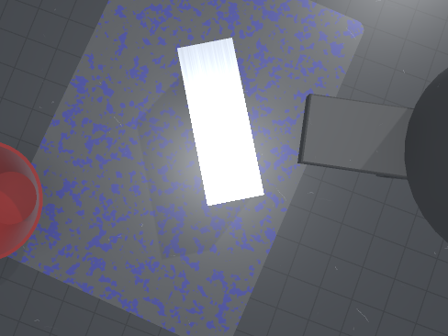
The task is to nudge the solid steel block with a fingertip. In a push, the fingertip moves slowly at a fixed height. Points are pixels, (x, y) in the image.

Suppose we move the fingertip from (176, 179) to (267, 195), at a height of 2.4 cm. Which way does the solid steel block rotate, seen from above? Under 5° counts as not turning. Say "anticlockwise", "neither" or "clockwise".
anticlockwise
